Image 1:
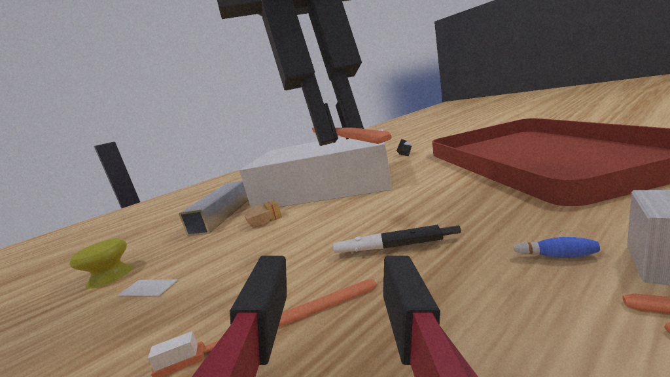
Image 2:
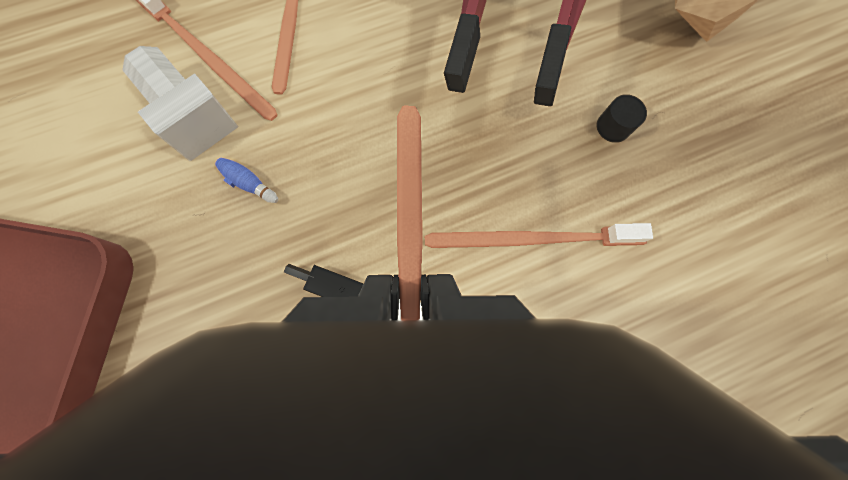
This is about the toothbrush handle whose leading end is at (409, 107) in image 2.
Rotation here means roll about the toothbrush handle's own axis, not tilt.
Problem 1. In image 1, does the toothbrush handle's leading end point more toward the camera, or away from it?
toward
